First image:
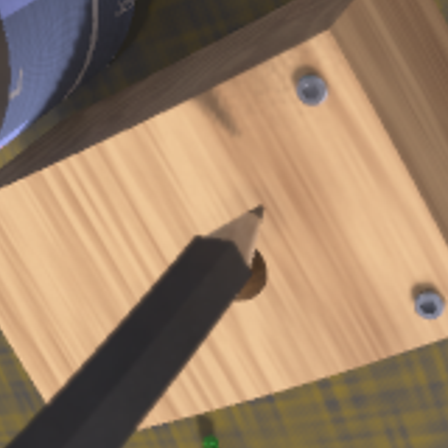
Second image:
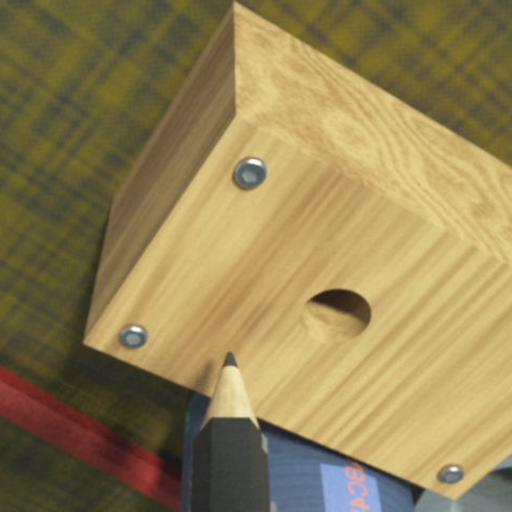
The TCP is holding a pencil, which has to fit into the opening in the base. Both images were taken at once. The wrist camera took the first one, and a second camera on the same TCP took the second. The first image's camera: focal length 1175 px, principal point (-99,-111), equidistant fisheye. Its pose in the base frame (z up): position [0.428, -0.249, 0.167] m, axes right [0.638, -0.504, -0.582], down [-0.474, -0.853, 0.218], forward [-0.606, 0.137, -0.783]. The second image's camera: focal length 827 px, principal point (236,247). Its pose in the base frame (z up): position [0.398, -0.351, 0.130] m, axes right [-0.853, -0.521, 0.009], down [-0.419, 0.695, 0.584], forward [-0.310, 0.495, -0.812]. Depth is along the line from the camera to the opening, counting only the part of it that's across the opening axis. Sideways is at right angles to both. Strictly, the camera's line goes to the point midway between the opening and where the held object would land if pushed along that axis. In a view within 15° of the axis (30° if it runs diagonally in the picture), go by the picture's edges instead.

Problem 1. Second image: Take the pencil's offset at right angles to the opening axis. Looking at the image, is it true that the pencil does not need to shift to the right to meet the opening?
No

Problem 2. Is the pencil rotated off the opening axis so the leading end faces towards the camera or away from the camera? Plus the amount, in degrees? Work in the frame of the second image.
0.0 deg
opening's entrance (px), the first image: (231,268)
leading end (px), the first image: (261,208)
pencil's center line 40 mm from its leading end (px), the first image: (113,393)
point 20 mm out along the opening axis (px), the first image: (169,348)
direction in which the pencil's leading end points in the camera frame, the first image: [0.58, -0.22, 0.78]
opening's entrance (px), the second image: (335,316)
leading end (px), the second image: (229,354)
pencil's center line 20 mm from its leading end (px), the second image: (230,472)
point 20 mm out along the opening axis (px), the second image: (353,423)
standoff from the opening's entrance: 7.0 mm
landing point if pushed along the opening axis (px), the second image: (229,320)
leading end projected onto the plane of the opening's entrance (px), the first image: (279,183)
